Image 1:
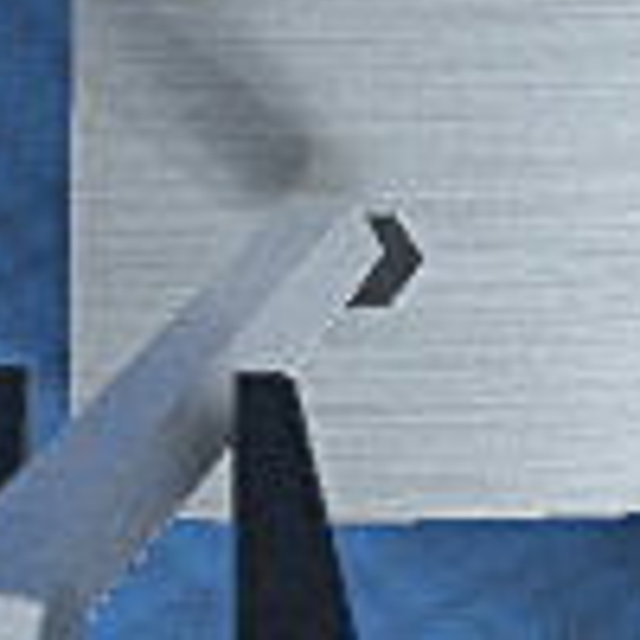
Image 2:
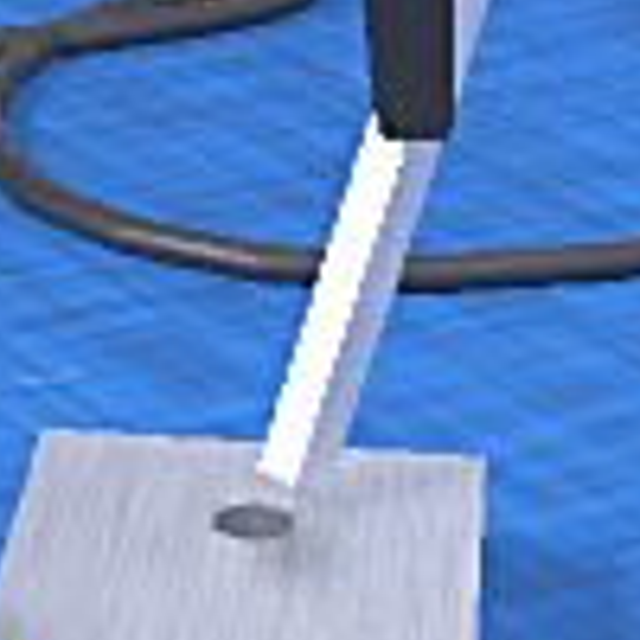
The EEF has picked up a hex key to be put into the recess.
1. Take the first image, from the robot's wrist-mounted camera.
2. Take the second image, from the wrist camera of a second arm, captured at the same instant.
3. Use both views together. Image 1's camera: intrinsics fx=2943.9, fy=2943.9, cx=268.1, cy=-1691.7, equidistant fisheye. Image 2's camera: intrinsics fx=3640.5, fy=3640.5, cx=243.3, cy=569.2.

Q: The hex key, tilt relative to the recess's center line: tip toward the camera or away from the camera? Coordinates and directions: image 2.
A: toward
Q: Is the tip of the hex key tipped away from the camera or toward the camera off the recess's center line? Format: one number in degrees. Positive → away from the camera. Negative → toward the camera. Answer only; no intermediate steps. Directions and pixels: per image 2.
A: -14.9
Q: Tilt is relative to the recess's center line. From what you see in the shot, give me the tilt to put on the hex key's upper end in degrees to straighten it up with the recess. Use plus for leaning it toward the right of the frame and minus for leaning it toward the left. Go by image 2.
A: -15.3°
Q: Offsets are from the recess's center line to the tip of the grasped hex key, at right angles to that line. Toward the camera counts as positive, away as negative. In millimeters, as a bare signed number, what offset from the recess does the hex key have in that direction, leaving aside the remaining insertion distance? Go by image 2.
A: -2
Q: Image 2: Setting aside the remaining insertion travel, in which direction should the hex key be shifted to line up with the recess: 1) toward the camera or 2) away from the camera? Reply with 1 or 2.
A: 1
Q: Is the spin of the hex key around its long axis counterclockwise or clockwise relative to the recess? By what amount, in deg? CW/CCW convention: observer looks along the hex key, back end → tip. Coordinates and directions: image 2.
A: counterclockwise, 0.6°
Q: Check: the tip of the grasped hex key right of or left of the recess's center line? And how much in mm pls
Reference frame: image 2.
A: right, 3 mm
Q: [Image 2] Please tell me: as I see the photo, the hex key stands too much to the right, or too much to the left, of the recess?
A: Too much to the right
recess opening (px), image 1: [356, 260]
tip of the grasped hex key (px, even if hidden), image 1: [323, 243]
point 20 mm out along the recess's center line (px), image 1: [373, 439]
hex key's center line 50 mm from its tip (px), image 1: [69, 528]
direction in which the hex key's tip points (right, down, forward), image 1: [0.24, 0.35, 0.91]
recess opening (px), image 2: [253, 521]
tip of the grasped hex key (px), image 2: [292, 482]
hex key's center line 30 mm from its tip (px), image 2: [395, 164]
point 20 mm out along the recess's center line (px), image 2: [261, 315]
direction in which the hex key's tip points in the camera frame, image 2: [-0.30, 0.93, 0.19]
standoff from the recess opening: 3 mm
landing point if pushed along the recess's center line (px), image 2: [290, 513]
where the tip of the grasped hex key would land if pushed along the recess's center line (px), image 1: [322, 217]
